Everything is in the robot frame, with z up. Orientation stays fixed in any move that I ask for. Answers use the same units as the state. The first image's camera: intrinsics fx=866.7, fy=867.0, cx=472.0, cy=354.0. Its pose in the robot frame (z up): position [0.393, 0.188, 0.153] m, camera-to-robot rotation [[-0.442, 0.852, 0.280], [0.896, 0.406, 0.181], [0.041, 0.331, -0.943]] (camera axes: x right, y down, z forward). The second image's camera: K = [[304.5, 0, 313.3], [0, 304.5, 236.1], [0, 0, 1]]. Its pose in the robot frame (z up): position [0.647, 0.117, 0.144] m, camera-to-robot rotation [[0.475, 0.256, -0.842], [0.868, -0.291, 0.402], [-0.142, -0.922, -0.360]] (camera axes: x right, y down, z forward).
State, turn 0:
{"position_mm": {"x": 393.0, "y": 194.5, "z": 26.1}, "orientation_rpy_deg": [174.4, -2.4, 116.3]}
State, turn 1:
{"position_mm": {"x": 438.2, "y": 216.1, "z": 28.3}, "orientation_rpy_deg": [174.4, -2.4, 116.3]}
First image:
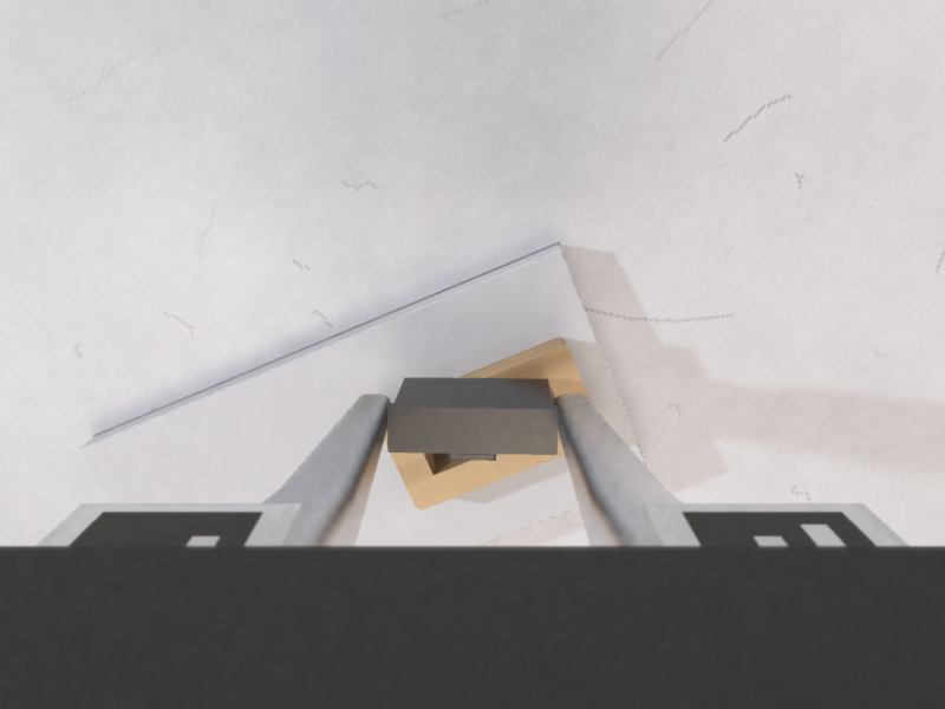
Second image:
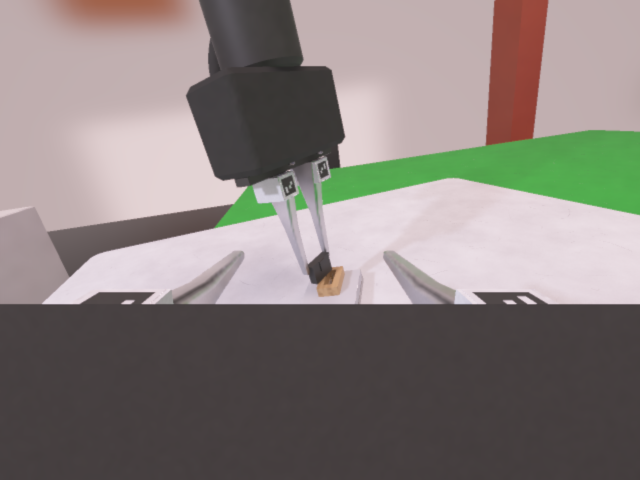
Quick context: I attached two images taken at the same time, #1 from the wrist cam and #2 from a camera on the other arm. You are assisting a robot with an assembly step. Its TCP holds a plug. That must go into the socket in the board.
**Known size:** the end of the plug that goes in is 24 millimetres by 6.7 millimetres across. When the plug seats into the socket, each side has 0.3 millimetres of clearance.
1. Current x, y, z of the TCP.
{"x": 438.2, "y": 216.1, "z": 28.3}

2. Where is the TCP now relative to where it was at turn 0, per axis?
{"x": 45.2, "y": 21.6, "z": 2.2}
